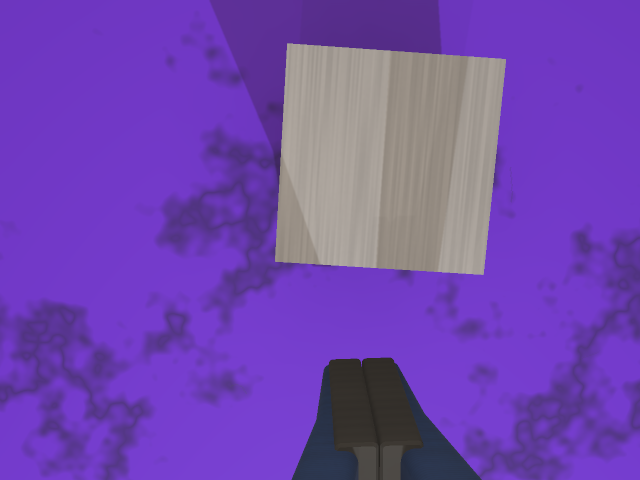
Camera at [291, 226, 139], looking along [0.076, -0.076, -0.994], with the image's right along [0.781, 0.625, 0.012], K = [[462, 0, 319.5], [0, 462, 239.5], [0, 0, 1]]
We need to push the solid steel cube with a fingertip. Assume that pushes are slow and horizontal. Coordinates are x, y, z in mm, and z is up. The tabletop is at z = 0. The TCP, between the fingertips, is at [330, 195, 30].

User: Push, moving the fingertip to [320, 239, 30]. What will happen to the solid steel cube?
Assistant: It slides, and turns counterclockwise by about 25° (seen from above).
